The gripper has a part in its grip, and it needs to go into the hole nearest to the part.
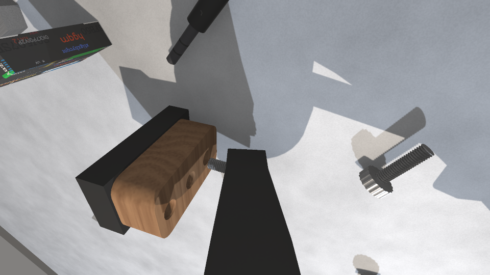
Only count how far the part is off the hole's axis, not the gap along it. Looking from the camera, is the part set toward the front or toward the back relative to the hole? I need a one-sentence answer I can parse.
It is set toward the back.
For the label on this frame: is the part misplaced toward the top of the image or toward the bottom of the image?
Bottom
